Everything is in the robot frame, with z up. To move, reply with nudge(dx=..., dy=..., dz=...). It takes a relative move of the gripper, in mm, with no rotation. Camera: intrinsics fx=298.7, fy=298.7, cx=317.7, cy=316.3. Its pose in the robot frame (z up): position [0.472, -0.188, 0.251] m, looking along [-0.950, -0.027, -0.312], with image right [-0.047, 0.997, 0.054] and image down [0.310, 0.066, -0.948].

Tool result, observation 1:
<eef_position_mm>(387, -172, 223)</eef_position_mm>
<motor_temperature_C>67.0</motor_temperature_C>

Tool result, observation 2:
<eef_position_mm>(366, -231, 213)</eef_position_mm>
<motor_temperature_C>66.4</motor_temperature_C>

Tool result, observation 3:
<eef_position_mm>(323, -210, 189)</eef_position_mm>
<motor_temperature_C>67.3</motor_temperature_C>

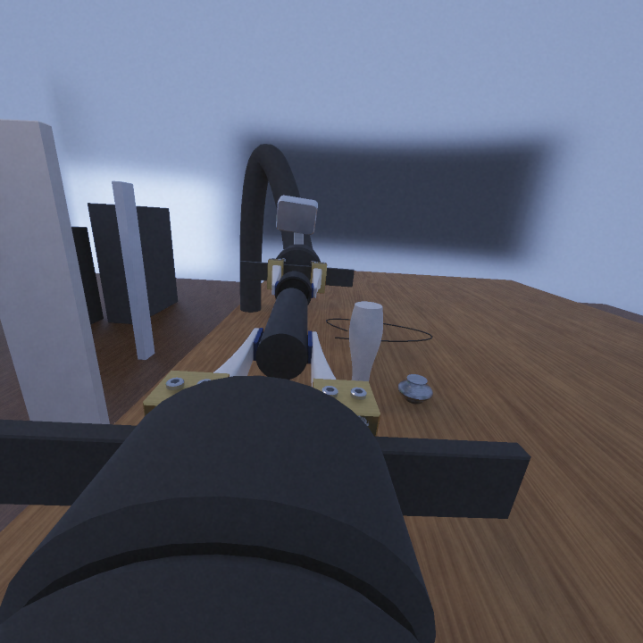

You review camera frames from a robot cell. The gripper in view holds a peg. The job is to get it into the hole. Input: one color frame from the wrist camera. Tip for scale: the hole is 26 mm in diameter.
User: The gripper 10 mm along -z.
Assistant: nudge(dx=0, dy=0, dz=-10)
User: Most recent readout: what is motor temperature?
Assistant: 67.3 C
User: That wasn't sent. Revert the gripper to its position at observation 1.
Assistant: nudge(dx=64, dy=38, dz=34)
